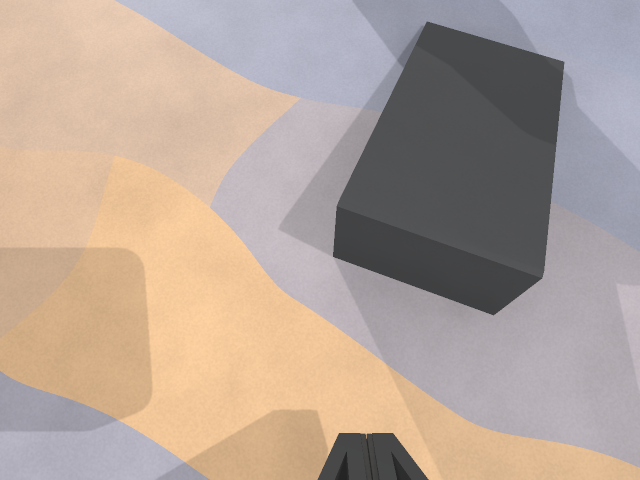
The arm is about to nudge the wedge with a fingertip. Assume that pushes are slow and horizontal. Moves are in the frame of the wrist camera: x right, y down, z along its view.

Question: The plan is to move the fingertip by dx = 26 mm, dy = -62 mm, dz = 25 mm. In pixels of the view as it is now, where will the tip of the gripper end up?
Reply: [455, 179]

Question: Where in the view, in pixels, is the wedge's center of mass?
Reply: [453, 170]

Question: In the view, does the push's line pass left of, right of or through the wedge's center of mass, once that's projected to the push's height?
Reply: Through it

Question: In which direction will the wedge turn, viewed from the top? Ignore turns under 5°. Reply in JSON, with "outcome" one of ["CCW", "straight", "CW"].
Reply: {"outcome": "straight"}

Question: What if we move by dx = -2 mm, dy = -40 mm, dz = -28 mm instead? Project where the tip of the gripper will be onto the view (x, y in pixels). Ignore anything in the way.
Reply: [365, 278]
